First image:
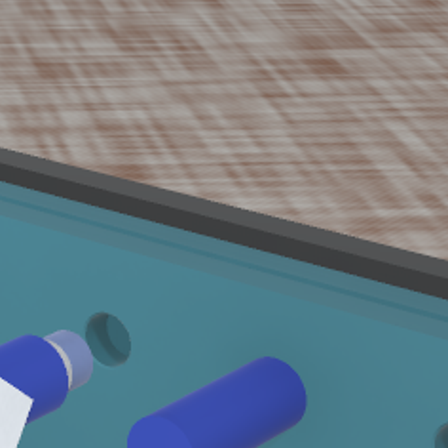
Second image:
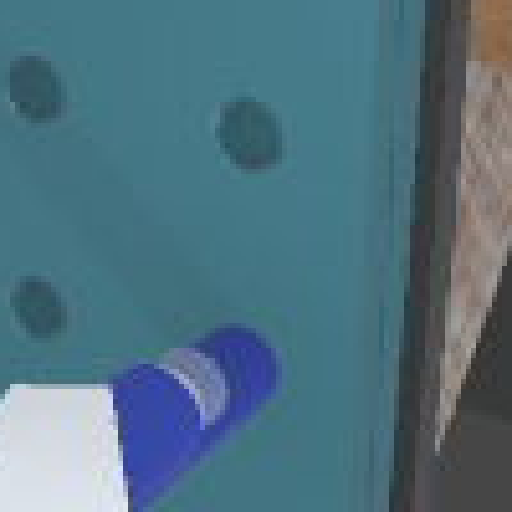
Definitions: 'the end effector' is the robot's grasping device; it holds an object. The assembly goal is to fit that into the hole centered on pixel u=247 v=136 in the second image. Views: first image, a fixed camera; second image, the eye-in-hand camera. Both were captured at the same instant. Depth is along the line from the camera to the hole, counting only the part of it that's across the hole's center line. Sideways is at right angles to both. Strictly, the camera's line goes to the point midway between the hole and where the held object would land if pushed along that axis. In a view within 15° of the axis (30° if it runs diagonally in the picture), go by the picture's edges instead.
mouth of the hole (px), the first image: (106, 340)
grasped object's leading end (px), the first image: (70, 357)
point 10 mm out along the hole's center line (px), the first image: (54, 365)
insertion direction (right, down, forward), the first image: [0.69, -0.28, 0.66]
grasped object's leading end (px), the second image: (193, 384)
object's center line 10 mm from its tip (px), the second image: (124, 438)
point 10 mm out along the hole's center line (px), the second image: (189, 170)
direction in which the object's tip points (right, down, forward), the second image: [0.51, -0.26, 0.82]
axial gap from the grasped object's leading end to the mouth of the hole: 23.0 mm
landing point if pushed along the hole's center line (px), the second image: (325, 279)
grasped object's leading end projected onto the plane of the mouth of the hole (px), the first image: (195, 299)
